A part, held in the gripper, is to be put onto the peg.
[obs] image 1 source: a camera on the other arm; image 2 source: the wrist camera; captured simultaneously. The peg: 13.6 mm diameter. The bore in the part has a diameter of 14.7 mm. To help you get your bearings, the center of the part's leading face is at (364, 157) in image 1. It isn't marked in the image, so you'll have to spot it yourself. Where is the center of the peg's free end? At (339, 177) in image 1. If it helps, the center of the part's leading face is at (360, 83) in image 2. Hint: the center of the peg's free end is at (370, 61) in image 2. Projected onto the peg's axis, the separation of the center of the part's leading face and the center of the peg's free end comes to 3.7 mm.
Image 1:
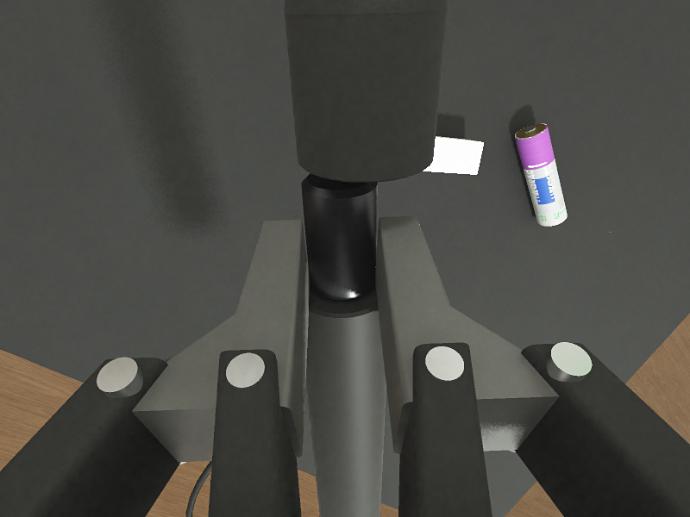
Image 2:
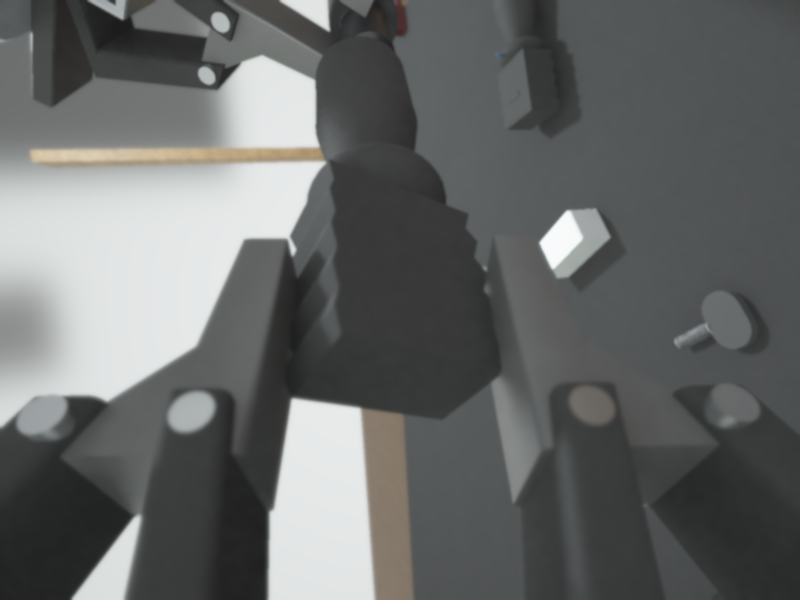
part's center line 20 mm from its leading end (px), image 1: (365, 22)
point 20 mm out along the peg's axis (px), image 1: (335, 51)
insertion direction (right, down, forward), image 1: [0.02, 0.84, 0.54]
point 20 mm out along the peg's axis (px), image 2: (376, 102)
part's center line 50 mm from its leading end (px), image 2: (377, 213)
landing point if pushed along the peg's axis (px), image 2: (359, 76)
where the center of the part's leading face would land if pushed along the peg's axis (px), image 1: (364, 177)

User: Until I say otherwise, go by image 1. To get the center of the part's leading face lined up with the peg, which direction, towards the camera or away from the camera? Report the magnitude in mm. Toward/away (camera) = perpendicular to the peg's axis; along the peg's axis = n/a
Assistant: away, 0.6 mm

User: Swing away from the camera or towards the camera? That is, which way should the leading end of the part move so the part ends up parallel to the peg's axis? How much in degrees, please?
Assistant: 0°

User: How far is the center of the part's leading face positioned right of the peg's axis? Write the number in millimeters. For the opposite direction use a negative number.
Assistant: 4.5

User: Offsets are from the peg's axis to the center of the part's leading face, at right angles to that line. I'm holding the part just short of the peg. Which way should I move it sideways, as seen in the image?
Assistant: Left.

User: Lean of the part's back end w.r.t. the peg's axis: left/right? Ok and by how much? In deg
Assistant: 0°

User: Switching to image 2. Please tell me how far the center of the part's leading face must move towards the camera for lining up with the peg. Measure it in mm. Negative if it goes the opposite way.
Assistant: 3.3
